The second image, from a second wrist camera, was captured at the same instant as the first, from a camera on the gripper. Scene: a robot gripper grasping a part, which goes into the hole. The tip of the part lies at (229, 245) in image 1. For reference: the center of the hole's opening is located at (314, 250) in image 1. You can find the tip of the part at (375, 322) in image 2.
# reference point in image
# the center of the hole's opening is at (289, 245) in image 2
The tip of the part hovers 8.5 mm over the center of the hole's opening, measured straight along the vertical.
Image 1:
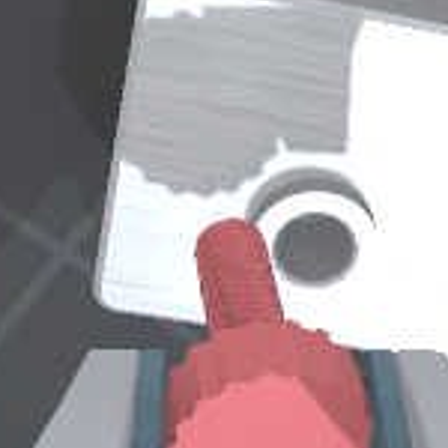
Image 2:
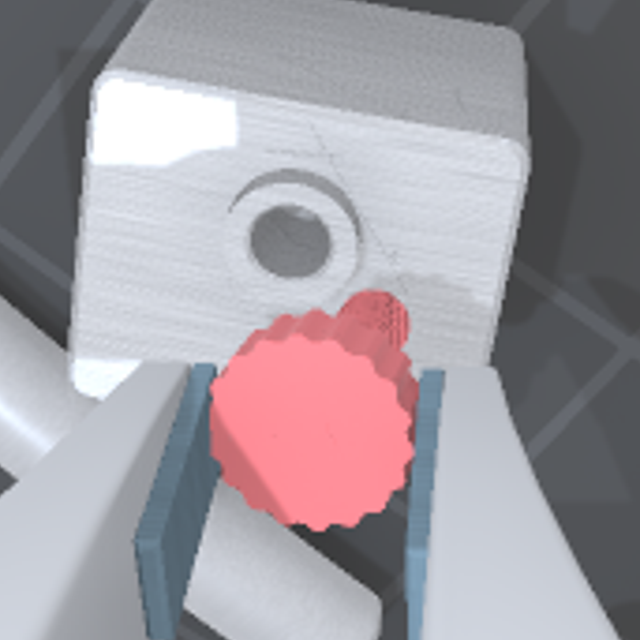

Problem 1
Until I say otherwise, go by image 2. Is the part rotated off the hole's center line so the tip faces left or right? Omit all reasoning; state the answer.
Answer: Right
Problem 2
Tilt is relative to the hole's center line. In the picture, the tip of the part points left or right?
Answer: right
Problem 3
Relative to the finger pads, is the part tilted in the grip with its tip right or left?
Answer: Right
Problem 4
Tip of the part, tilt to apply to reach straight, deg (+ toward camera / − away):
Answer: 8°
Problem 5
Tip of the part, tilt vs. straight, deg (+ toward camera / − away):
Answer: -8°
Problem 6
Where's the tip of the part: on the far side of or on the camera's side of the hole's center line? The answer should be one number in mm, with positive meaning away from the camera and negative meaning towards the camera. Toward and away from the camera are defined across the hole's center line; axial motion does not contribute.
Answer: 2.6
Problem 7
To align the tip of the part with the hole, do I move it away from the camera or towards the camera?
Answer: Towards
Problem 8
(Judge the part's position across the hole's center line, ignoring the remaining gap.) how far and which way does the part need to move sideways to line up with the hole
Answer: 10.8 mm left
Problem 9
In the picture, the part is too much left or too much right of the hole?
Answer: Too much right
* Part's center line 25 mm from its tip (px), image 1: (262, 403)
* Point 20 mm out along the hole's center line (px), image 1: (326, 340)
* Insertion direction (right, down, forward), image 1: [0.00, -0.59, 0.80]
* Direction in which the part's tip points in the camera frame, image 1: [-0.12, -0.71, 0.69]
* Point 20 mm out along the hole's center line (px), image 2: (265, 332)
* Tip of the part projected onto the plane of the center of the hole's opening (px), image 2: (380, 286)
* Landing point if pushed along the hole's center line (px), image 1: (229, 212)
